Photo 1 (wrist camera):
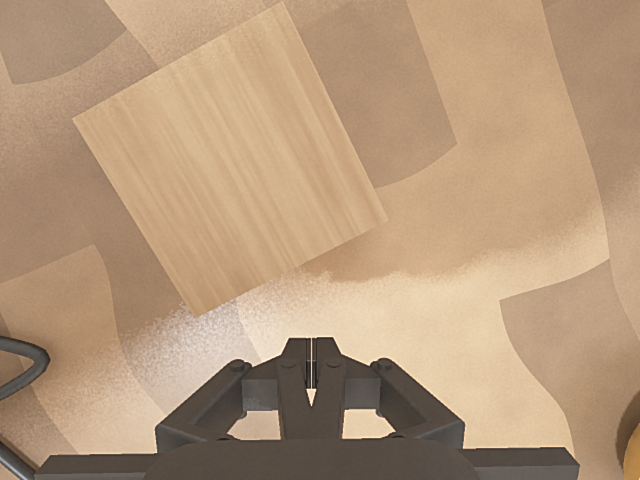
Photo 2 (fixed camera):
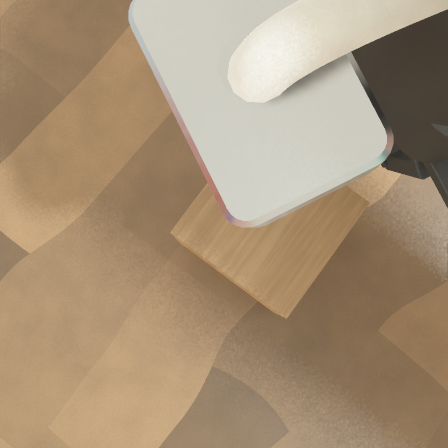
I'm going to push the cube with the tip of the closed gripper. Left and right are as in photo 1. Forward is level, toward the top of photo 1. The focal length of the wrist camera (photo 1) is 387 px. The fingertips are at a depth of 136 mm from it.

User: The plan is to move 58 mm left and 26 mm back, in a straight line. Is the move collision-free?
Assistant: Yes

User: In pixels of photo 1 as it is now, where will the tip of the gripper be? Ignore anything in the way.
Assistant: (150, 420)
